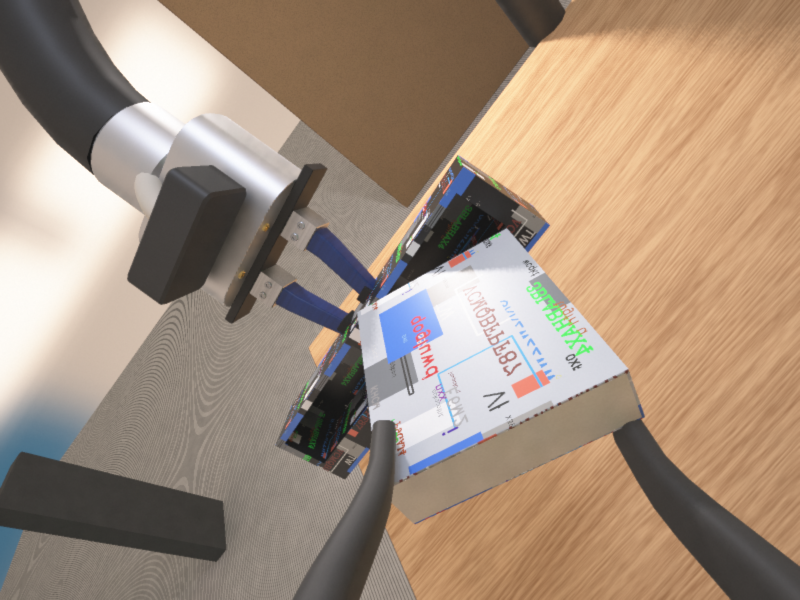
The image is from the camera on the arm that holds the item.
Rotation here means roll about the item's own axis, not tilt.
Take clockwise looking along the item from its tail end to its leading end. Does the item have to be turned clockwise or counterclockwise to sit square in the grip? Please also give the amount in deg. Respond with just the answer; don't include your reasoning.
Clockwise, 27 deg
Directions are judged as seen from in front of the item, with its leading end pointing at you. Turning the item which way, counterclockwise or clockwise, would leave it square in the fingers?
Counterclockwise
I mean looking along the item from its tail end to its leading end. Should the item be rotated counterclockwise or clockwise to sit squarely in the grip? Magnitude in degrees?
Clockwise, 27 deg
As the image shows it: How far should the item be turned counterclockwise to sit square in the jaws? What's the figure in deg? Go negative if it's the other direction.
-27
